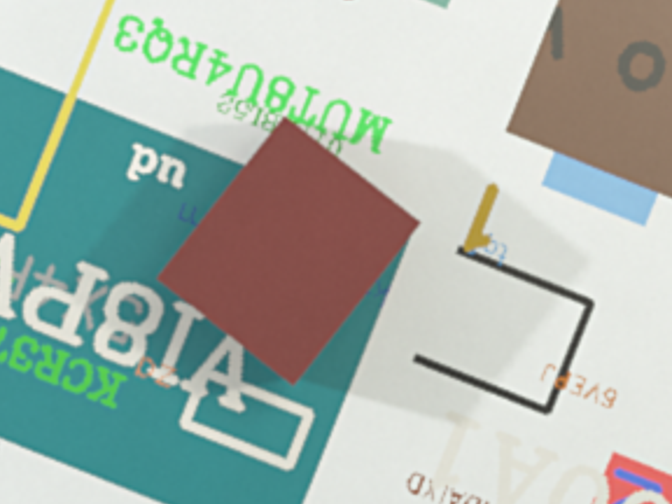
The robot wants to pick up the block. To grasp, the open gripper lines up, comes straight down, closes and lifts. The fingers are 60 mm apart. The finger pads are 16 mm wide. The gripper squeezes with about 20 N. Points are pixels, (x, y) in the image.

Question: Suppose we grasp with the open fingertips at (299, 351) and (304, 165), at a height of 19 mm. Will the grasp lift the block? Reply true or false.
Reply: false
